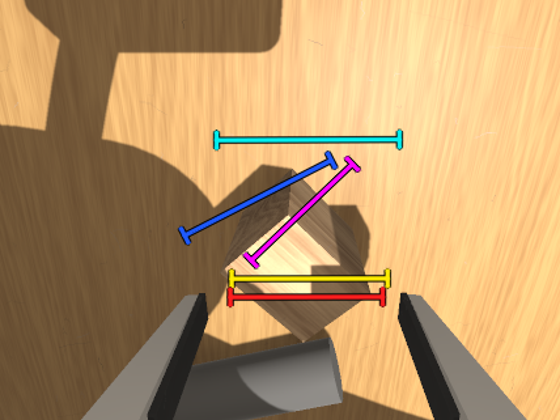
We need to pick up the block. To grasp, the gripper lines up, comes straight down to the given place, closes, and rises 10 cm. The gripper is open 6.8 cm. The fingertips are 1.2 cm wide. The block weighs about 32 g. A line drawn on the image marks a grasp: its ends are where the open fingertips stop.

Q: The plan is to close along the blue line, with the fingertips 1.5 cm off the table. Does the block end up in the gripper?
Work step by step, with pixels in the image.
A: Open fingertips: (184, 235) and (331, 160)
Way in: clear.
The fingers overlap it by 2.8 cm from their tips.
They meet a corner or a slope.
That's too steep for friction to hold.
Answer: No
